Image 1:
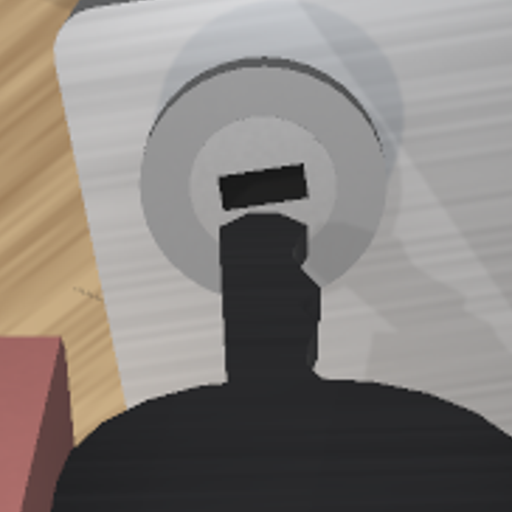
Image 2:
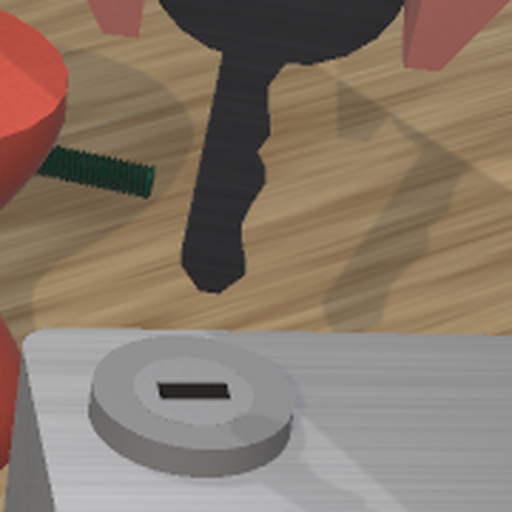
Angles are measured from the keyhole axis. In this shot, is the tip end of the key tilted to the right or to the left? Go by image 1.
It's tilted to the left.
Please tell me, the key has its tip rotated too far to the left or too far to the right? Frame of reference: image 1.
Too far to the left.
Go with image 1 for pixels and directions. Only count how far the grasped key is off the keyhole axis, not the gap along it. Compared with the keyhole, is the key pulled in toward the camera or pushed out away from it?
Pulled in
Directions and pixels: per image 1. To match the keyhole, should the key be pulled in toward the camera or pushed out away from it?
Pushed out
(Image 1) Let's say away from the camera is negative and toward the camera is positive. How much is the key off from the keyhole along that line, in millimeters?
+0.8 mm
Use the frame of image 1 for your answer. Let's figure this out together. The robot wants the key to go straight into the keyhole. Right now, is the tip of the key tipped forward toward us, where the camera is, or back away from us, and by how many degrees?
Forward toward us, 3 degrees.
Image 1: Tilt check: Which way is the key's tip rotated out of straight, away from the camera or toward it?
The tip is rotated 3° toward the camera.
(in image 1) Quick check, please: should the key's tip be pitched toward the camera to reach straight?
No
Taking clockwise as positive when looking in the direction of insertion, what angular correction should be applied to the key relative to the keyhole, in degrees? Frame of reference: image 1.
-9°
